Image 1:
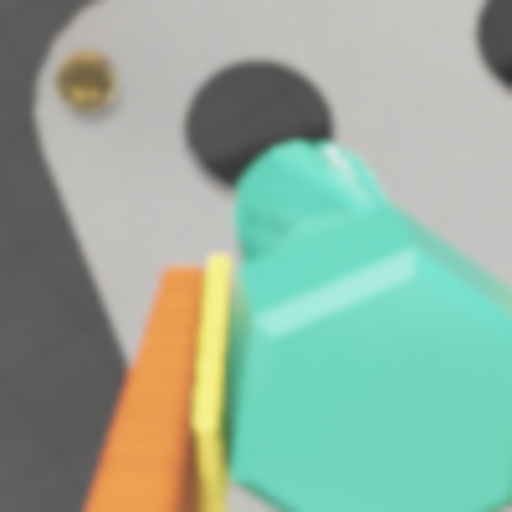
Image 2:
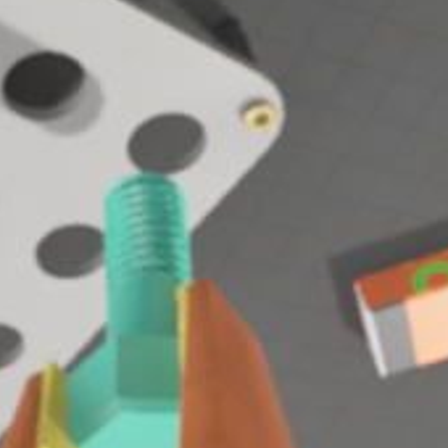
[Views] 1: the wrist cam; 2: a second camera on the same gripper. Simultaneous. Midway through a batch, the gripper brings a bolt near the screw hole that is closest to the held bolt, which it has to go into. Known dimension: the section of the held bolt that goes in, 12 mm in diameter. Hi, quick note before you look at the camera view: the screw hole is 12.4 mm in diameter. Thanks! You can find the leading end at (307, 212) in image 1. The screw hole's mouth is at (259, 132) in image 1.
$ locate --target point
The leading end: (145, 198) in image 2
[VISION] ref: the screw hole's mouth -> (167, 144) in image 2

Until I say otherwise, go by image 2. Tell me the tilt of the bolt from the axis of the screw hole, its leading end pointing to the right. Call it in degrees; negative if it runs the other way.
9

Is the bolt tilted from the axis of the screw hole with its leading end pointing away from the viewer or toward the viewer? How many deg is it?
4° toward

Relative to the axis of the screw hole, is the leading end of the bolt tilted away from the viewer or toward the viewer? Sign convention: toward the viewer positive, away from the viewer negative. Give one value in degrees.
4

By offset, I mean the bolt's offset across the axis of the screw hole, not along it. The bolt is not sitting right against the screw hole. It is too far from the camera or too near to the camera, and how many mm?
Too near to the camera, by 1.3 mm.

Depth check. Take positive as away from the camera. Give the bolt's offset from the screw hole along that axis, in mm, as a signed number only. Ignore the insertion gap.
-1.3

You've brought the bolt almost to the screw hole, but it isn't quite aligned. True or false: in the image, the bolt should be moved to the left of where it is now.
False

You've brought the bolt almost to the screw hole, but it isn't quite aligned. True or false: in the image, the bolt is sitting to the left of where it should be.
True
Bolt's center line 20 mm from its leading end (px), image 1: (343, 300)
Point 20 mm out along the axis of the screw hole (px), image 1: (241, 207)
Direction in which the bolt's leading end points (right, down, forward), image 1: [-0.15, -0.26, 0.95]
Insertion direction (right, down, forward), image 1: [0.02, -0.26, 0.96]
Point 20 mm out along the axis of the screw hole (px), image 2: (193, 235)
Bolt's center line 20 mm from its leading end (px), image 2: (149, 309)
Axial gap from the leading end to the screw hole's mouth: 11.5 mm
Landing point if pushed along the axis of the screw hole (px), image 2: (131, 148)
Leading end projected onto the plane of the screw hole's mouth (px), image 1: (313, 169)

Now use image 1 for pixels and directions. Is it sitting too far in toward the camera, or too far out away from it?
Too far out away from it

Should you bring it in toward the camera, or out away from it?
In toward the camera
